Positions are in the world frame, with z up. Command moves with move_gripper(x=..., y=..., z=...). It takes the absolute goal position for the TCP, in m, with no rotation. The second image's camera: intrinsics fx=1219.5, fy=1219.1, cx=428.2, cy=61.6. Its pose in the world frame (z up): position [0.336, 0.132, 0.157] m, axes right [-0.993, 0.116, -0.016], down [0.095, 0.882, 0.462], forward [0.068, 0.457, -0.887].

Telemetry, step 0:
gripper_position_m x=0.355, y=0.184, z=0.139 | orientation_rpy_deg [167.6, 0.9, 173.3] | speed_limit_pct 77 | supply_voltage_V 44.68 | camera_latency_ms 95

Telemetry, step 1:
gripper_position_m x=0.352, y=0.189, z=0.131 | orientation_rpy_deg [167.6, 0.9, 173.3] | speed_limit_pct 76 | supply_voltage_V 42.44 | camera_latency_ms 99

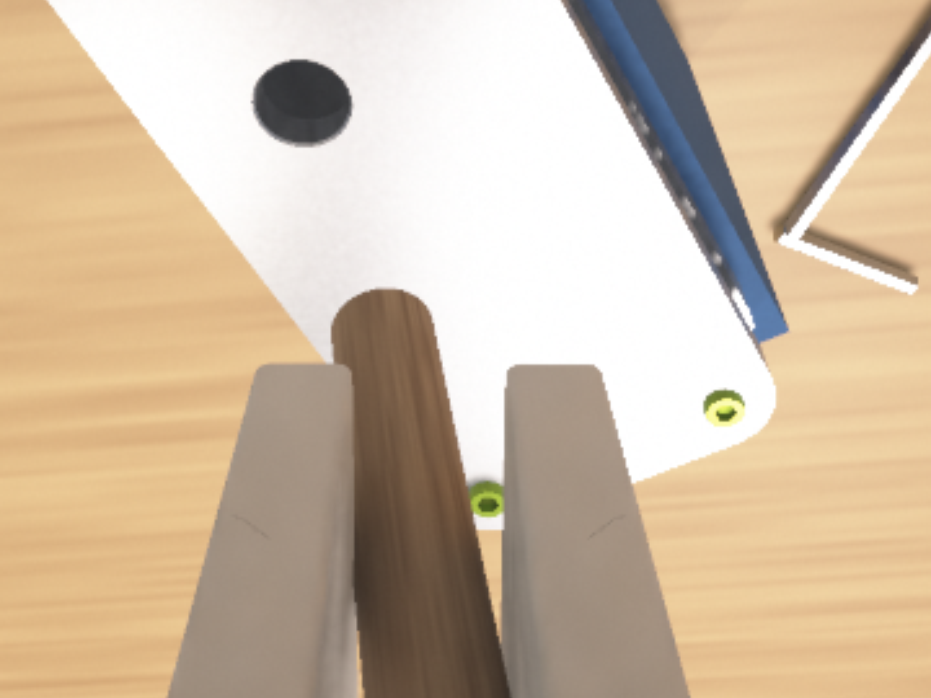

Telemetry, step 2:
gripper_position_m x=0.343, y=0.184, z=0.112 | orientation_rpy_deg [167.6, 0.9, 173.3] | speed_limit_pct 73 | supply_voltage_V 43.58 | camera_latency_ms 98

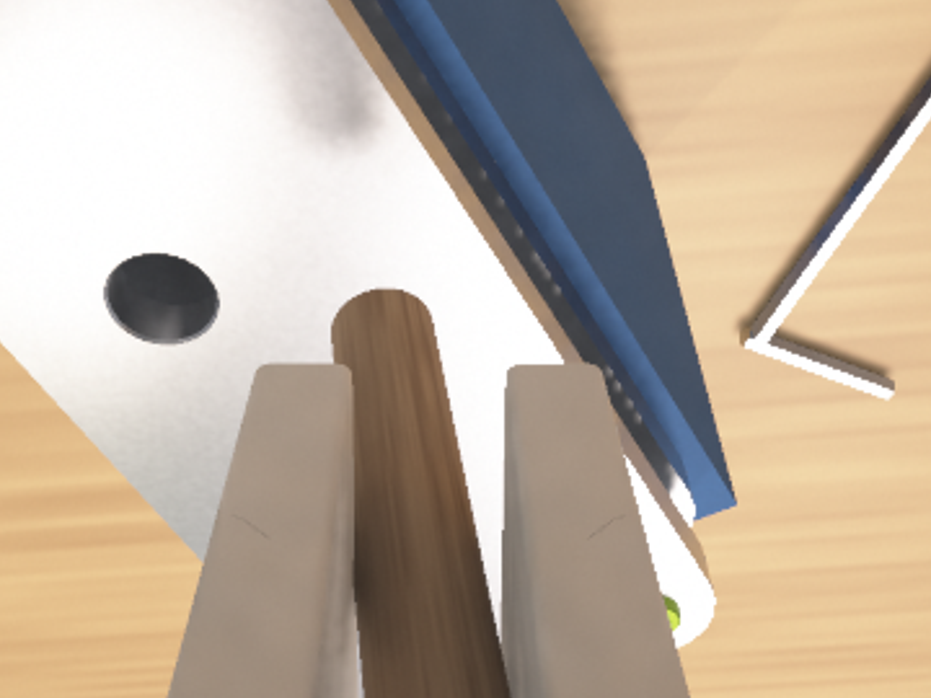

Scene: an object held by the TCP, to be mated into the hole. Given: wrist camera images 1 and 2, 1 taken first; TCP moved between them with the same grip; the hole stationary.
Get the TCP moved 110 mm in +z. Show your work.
Now at x=0.343, y=0.184, z=0.112
Move by x=0.000, y=0.000, z=0.110
x: 0.343 + 0.000 = 0.343
y: 0.184 + 0.000 = 0.184
z: 0.112 + 0.110 = 0.222
Final answer: move_gripper(x=0.343, y=0.184, z=0.222)
